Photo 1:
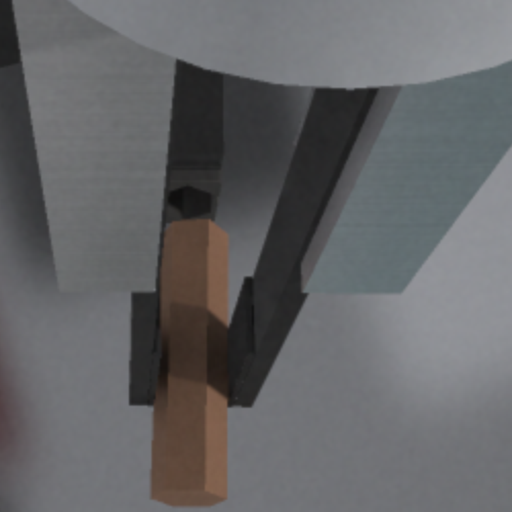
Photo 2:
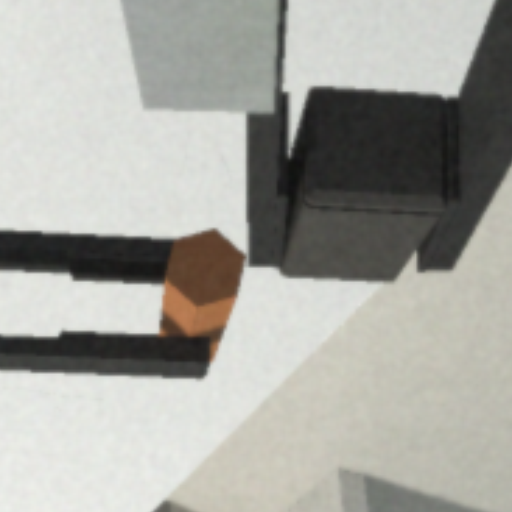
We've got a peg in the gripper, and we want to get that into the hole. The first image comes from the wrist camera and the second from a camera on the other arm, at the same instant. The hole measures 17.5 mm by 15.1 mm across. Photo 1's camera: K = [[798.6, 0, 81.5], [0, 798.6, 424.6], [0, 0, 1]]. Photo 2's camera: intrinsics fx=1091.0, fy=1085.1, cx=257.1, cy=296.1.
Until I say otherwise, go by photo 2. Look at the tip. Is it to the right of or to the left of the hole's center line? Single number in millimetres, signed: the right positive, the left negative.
-21.5
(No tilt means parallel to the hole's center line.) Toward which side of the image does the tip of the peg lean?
Right
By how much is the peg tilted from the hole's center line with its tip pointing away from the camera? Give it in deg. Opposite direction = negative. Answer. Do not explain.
-1
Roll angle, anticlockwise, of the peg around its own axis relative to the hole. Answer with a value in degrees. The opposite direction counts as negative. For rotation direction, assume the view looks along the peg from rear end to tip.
-20
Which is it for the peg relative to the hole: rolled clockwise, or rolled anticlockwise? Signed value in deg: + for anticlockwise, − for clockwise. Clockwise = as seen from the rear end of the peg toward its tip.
-20
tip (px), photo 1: (193, 236)
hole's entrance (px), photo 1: (185, 203)
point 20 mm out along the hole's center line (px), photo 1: (185, 267)
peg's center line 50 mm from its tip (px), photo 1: (189, 430)
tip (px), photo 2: (206, 267)
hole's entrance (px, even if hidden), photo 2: (338, 231)
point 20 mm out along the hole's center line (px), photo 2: (321, 266)
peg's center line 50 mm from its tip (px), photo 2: (192, 325)
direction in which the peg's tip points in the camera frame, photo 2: [0.11, -0.26, -0.96]
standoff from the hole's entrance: 23.8 mm
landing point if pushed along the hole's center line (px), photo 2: (212, 224)
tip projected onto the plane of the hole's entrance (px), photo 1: (192, 154)
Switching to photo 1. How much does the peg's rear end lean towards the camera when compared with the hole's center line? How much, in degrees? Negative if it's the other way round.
+1
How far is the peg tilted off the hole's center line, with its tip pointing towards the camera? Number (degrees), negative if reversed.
-1
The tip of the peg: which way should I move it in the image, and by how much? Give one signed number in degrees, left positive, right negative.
2°
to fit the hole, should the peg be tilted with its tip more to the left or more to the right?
left
